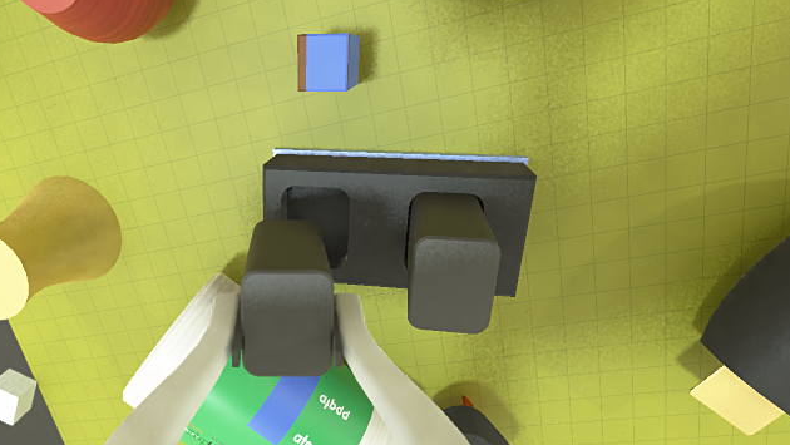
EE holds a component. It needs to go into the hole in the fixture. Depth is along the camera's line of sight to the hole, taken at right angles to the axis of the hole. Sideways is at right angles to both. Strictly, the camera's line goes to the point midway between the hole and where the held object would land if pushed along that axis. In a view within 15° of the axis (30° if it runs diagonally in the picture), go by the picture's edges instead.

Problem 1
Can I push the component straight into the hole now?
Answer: Not yet. Tilt the component's tail end 8° left and 9° away from the camera, pivoting on its tip. Shift the component 3.1 mm right and 8.9 mm towards the camera. Then push it straight in.
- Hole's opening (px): [314, 228]
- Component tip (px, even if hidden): [286, 260]
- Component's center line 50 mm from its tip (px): [287, 312]
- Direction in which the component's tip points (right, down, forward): [0.00, -0.33, 0.94]
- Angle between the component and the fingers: 10°
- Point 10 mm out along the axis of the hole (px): [310, 236]
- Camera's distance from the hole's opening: 20.5 cm
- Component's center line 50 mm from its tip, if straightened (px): [249, 324]
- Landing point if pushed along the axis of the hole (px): [296, 244]
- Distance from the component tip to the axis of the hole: 9.4 mm
